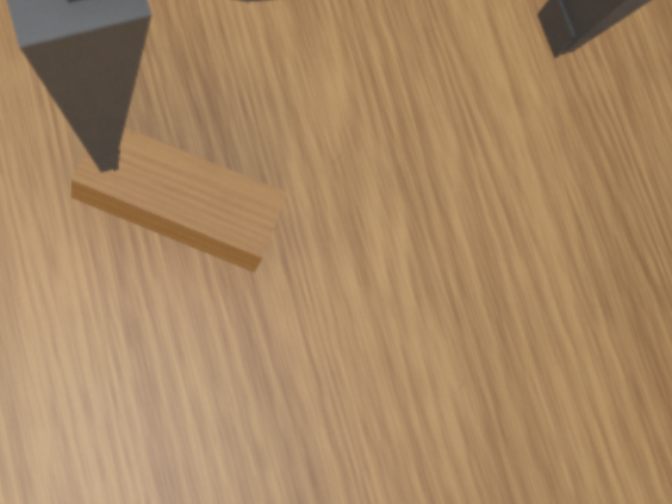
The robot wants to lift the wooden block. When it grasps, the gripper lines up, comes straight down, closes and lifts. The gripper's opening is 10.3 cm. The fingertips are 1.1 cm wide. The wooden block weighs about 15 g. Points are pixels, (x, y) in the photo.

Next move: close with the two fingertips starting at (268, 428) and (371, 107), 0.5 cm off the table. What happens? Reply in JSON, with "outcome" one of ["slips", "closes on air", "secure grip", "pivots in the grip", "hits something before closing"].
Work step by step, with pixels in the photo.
Way in: clear.
Between the pads: nothing. They close 1.1 cm to the side of it.
Answer: {"outcome": "closes on air"}
